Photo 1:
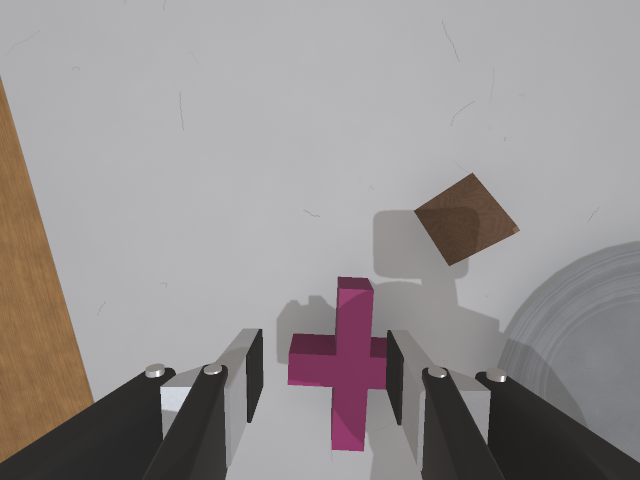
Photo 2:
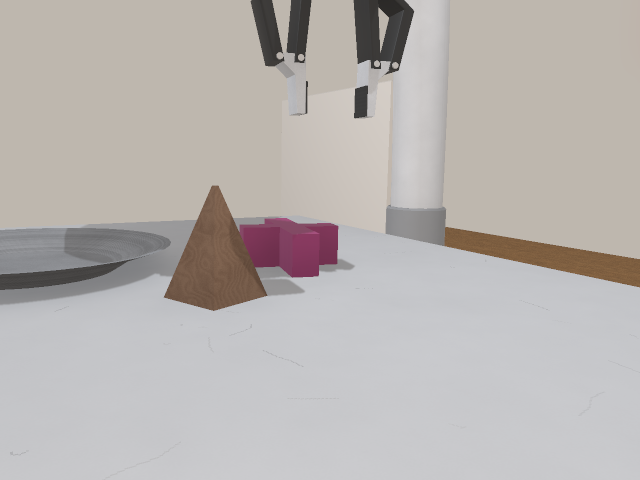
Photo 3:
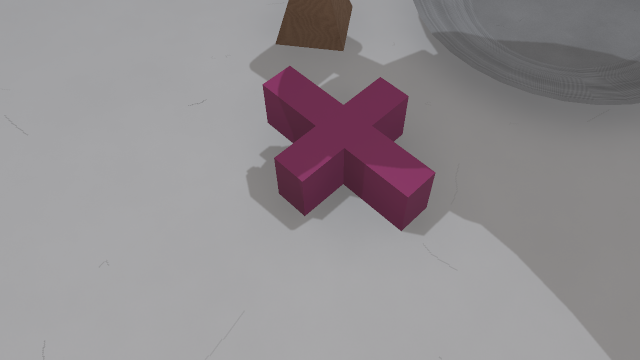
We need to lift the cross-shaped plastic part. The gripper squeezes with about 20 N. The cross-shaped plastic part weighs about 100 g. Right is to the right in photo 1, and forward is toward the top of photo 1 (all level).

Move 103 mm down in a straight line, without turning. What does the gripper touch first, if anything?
The cross-shaped plastic part
